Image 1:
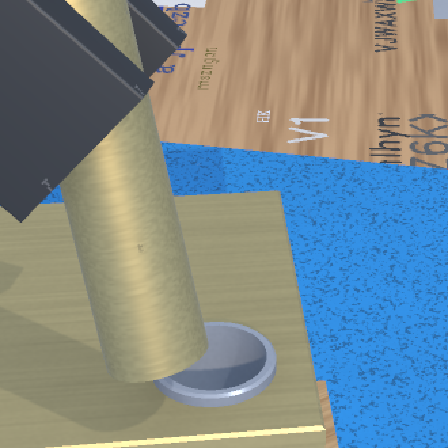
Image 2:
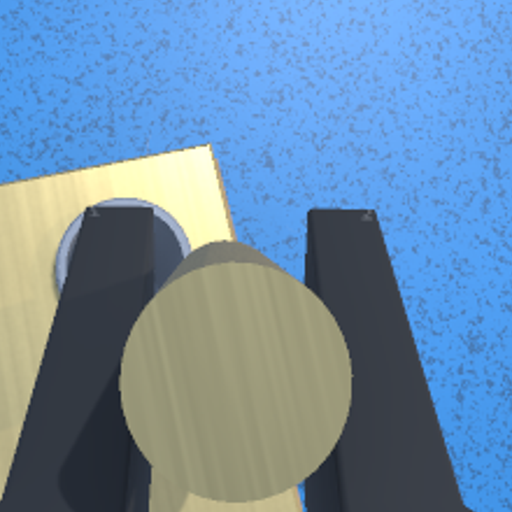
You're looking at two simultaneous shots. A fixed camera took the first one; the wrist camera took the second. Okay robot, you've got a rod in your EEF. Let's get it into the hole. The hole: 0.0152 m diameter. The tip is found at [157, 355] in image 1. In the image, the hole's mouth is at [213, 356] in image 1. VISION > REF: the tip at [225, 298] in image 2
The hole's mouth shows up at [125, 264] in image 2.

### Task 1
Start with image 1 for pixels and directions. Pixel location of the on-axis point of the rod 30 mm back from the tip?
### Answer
[106, 148]
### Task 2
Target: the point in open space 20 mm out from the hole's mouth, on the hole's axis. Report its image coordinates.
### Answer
[212, 236]
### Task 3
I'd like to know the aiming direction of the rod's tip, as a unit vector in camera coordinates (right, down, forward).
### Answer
[0.19, 0.96, 0.23]
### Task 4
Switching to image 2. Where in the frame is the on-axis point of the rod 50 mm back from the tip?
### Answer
[231, 339]
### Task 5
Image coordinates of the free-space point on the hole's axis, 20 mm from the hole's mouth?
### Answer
[136, 230]
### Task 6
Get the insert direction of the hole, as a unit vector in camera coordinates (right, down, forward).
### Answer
[-0.14, 0.38, 0.91]
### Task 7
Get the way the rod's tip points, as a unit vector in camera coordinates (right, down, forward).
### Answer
[-0.01, 0.16, 0.99]
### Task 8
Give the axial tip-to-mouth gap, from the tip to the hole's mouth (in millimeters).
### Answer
8.3 mm
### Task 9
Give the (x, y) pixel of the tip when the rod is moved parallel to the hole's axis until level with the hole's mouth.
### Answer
[216, 309]
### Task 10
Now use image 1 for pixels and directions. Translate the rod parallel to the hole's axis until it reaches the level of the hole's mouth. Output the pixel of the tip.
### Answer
[159, 406]
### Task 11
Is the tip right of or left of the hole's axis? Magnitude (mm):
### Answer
left, 7.7 mm
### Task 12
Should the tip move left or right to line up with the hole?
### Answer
right
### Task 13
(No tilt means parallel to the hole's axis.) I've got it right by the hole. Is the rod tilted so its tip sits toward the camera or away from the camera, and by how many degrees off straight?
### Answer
Tip toward the camera, 10°
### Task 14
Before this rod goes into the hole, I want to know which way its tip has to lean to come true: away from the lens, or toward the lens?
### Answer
Away from the lens
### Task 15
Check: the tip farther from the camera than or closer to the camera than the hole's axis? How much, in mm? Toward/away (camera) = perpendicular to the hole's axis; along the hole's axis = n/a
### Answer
closer, 10.5 mm
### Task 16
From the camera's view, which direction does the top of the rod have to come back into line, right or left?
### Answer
Right
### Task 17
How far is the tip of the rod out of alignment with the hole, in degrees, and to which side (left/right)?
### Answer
11 degrees, right
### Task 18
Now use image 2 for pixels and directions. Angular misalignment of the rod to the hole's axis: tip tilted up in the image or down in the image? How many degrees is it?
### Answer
up, 13°
